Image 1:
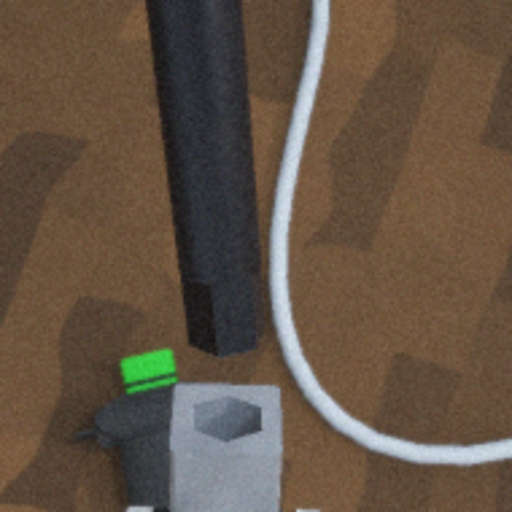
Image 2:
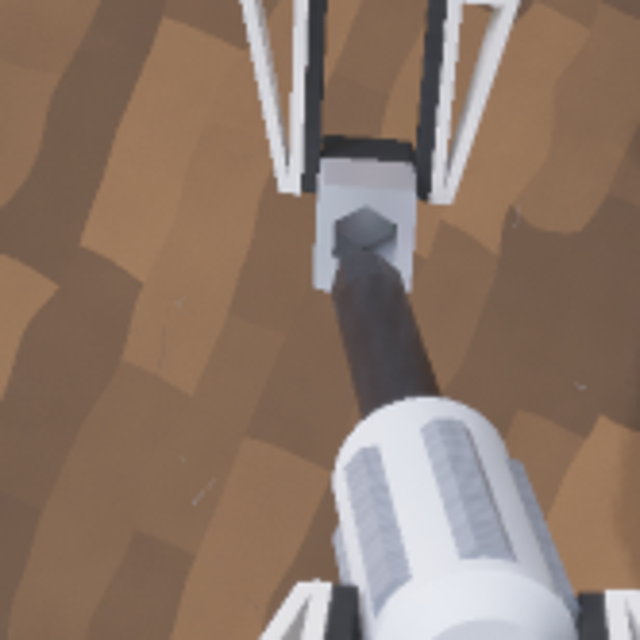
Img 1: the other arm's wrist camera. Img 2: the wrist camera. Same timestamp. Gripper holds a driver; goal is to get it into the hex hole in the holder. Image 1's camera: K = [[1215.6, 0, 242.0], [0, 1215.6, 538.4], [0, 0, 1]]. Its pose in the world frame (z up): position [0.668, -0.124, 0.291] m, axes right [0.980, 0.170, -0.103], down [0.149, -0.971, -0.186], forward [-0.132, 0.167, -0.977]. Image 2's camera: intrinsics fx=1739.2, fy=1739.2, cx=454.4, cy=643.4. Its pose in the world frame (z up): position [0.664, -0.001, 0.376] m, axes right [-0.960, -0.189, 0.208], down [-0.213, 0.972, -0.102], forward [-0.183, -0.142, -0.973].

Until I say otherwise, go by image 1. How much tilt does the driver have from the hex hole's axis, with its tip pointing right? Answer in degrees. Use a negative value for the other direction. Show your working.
Tip at [227, 339]
30 mm back along its center line: [202, 86]
If it were straight, that would be at [233, 85]
The difference has a component of 30.9 px left
At about 9.8 px/mm, that's 30.9 / 9.8 = 3.2 mm
Its rear end leans asin(3.2 / 30) = 6° that way, so its tip points right
Answer: 6
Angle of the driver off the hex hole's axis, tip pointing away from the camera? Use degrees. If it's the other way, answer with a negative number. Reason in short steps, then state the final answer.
If it were straight, the driver would be seen about 59° from end-on
It's seen about 59° from end-on
Its rear end leans 59 - 59 = 0°
Answer: 0
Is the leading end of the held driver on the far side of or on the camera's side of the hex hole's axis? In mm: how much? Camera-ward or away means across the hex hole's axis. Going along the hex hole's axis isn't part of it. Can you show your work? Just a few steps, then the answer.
Image 1: tip at [227, 339], hex hole at [226, 418]
Image 2: tip at [364, 280], hex hole at [364, 241]
Let g be the gap along the axis, d the offset away from image 1's camera, and s the offset to the right in image 1
s ≈ -0.1 mm
In image 1 it looks 9.2 mm out along the axis: 0.82 g + 0.57 d = 9.2
In image 2 it looks 5.0 mm out along the axis: 0.33 g + 0.94 d - 0.05 s = 5.0
Solving: g = 10.0 mm, d = 1.8 mm
Answer: 1.8 mm to the far side
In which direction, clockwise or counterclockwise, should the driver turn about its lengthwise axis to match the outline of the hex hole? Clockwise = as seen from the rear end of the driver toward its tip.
counterclockwise
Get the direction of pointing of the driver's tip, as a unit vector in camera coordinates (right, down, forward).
[0.08, 0.75, 0.65]
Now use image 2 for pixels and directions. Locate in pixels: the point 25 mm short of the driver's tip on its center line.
[386, 355]
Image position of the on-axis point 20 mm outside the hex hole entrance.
[364, 295]
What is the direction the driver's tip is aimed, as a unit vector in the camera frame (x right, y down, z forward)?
[-0.15, -0.53, 0.83]
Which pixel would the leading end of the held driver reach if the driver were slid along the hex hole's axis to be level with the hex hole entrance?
[364, 254]
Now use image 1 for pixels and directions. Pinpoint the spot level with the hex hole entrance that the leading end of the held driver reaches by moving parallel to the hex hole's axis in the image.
[226, 409]
